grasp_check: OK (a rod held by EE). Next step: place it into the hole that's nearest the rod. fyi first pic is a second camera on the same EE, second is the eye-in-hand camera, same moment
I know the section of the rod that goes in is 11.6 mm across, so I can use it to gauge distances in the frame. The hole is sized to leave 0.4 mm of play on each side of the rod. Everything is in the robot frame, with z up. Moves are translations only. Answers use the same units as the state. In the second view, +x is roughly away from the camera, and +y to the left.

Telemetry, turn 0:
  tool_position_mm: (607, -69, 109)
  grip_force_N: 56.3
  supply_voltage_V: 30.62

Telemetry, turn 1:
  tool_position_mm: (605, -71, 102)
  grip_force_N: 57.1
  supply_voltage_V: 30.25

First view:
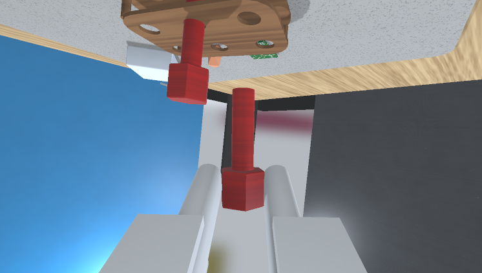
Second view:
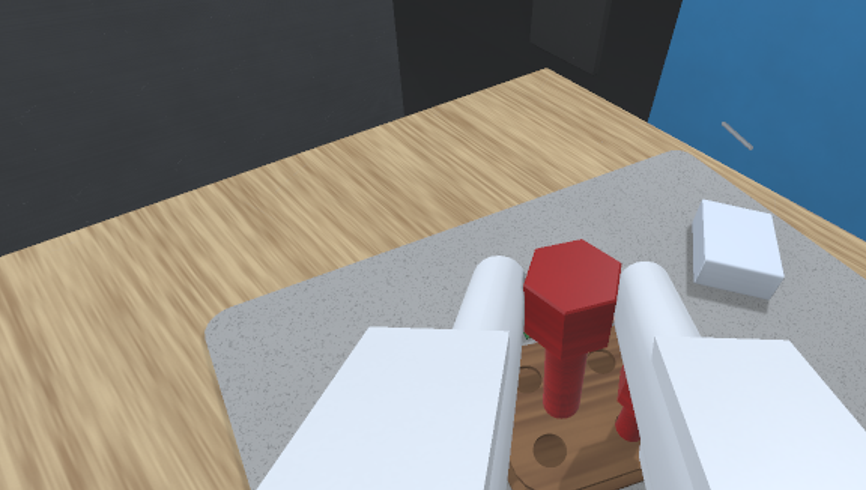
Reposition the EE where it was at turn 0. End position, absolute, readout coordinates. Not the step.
(607, -69, 109)
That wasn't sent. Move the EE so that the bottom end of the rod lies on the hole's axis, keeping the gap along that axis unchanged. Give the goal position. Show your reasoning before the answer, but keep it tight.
Now at (605, -71, 102)
Move by (0, -1, 0)
x: 605 + 0 = 605
y: -71 - 1 = -72
z: 102 + 0 = 102
So: (605, -72, 102)
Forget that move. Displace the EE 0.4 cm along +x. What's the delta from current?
(4, 0, 0)
